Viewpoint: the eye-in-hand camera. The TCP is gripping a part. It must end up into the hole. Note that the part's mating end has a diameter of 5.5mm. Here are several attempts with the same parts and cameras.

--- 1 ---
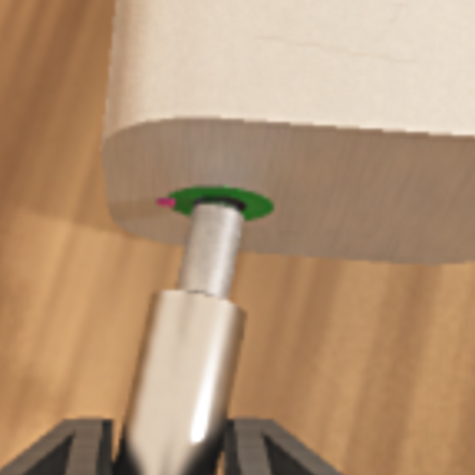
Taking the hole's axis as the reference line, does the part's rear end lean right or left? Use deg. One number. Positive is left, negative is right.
7
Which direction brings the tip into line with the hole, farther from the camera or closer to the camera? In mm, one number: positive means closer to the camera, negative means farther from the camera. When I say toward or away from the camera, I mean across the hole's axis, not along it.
-1.9
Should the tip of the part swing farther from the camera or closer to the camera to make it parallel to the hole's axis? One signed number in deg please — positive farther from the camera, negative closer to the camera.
0

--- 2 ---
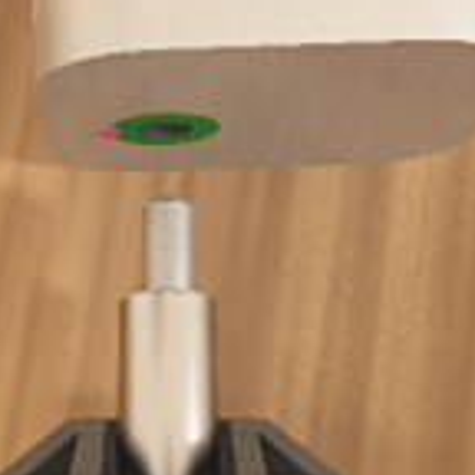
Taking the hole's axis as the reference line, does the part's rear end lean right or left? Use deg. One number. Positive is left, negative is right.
2
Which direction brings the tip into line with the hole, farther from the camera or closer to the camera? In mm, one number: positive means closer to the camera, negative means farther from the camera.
5.2
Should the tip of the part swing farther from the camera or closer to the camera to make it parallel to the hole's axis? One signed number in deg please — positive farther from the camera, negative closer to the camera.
-5

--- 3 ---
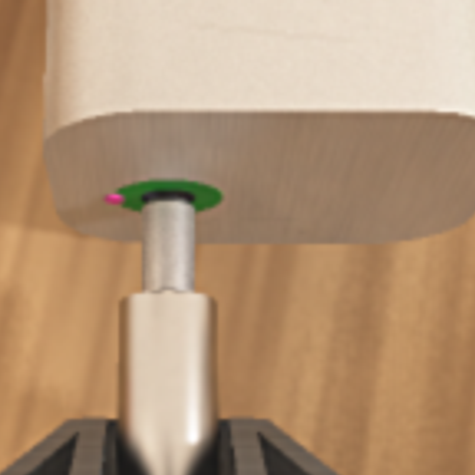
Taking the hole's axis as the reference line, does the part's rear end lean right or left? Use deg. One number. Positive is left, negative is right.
0
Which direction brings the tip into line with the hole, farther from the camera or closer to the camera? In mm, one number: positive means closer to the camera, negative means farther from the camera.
0.0
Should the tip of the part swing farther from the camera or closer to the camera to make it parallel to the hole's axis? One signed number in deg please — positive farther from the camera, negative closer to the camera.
0

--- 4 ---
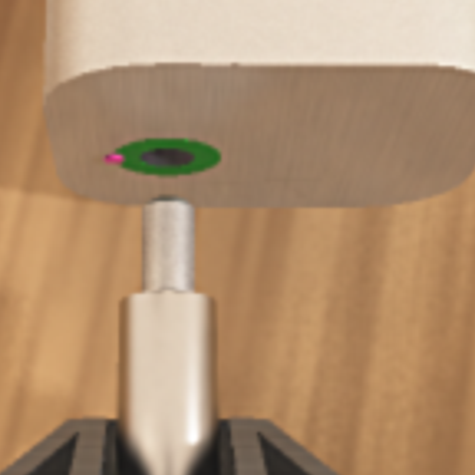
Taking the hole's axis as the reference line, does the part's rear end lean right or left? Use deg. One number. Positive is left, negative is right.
0
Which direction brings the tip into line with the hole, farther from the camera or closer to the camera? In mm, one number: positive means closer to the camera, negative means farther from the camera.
0.1
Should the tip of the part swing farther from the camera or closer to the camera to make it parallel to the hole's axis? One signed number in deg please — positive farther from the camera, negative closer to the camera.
0

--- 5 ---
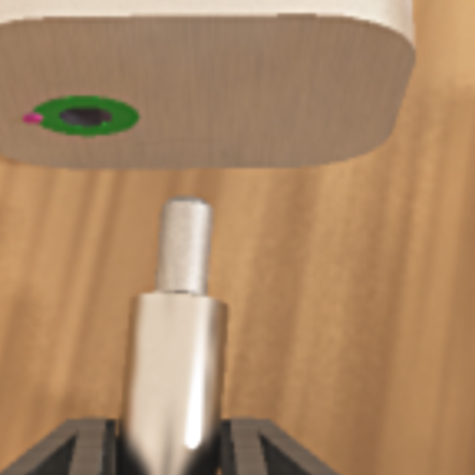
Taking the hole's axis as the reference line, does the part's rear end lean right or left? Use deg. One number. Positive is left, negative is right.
5
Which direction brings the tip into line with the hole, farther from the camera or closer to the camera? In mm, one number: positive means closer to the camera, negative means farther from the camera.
-0.4
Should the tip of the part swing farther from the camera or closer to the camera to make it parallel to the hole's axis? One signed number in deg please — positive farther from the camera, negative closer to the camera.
2

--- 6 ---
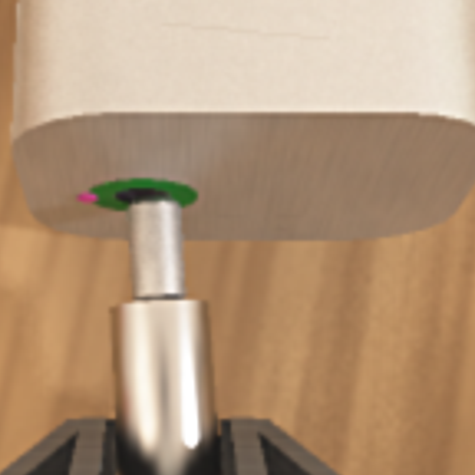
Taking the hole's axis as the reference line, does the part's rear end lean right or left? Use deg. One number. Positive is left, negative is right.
-4
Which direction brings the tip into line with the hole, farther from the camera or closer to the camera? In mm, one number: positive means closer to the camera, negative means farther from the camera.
-0.3
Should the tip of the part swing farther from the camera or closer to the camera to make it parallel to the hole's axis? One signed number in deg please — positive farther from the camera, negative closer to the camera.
7

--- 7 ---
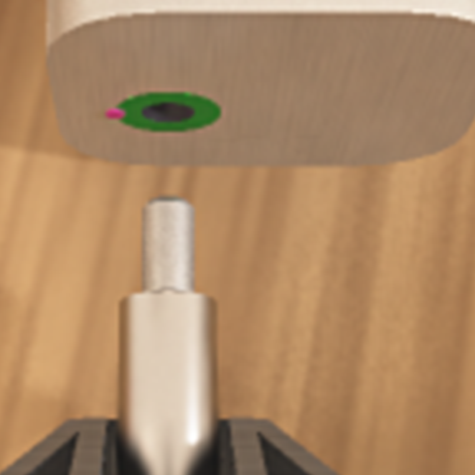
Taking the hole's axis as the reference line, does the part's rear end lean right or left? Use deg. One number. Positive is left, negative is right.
0
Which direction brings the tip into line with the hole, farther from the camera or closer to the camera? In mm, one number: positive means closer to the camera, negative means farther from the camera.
0.0
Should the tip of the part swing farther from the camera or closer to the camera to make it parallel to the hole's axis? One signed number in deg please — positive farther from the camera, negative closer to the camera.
0

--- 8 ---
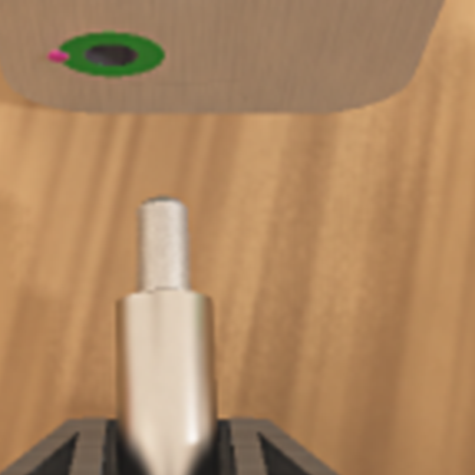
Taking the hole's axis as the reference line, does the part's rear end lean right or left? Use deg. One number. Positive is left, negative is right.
-1
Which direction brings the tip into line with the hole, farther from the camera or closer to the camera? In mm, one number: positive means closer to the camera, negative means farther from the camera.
3.2
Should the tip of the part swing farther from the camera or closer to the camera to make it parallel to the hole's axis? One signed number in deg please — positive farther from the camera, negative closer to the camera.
-1
